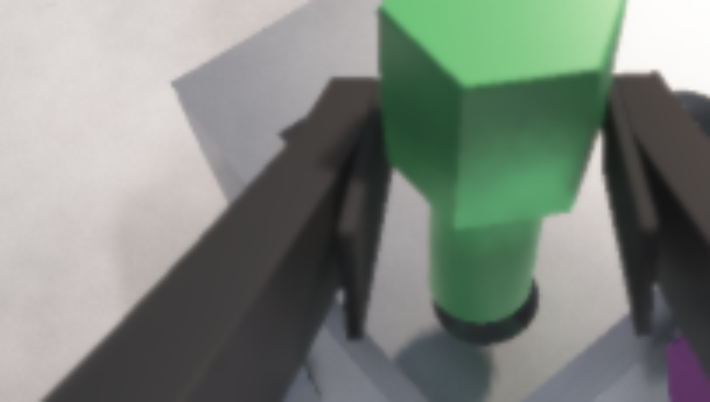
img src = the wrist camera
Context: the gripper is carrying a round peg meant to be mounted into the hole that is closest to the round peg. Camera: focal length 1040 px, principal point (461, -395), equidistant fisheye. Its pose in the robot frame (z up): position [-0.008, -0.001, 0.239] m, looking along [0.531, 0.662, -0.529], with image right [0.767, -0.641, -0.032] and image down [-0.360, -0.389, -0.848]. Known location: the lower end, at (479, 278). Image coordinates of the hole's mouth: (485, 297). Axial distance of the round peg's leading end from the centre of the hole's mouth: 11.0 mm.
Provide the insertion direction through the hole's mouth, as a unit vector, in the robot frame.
[0.00, 0.00, -1.00]
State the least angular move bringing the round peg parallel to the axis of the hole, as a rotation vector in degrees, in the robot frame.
[2, -7, 0]
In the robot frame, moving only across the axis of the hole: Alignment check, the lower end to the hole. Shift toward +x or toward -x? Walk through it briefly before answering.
Move to the right ≈ 0.9 mm, along [0.79, -0.62, 0.00]
Move away from the viewer ≈ 0.4 mm, along [0.62, 0.79, 0.00]
x: 0.9 × 0.79 + 0.4 × 0.62 = 1.0 mm
Final answer: +x
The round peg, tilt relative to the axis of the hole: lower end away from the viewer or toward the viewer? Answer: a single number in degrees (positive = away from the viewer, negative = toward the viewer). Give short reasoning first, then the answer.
If it were straight, the round peg would be seen about 21° from end-on
It's seen about 27° from end-on
Its top leans 27 - 21 = 6° away from the viewer, so its lower end points toward the viewer
Final answer: -6
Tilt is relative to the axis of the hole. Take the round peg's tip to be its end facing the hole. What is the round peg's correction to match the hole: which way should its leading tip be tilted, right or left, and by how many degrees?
Right, 4 degrees
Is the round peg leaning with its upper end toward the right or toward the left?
Its upper end is leaning toward the right.
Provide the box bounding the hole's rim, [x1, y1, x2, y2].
[431, 251, 539, 345]
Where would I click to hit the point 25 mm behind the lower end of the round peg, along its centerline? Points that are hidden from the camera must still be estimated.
(487, 204)
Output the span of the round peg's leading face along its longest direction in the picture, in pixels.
103
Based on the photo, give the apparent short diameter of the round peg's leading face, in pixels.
85
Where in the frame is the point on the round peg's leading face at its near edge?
(481, 322)
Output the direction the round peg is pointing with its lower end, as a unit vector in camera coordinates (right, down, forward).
[-0.03, 0.90, 0.43]
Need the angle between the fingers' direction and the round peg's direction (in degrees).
63
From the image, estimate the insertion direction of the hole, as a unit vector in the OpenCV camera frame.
[0.03, 0.85, 0.53]
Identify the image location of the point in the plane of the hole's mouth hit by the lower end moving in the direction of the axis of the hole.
(480, 300)
